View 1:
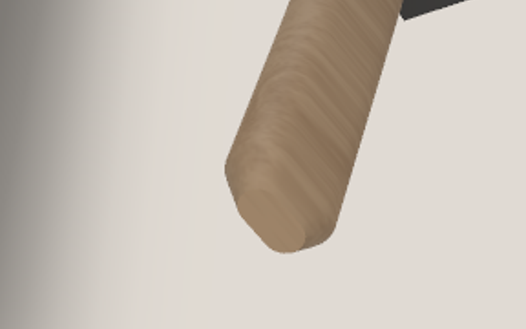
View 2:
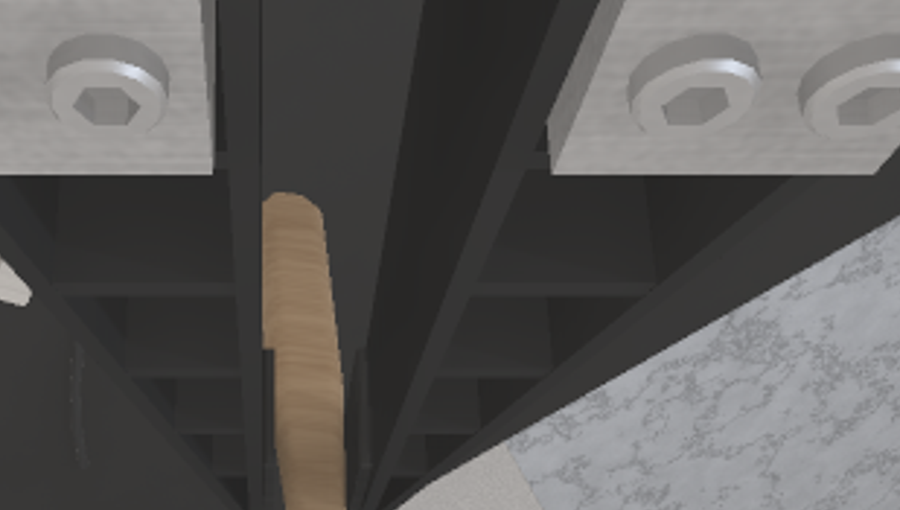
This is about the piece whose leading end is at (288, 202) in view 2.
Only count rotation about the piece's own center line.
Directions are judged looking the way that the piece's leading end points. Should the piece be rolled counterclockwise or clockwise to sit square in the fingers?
Counterclockwise
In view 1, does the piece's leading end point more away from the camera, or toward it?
Toward
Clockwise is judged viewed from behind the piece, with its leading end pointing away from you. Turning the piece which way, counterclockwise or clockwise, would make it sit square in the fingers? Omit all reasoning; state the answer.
Counterclockwise
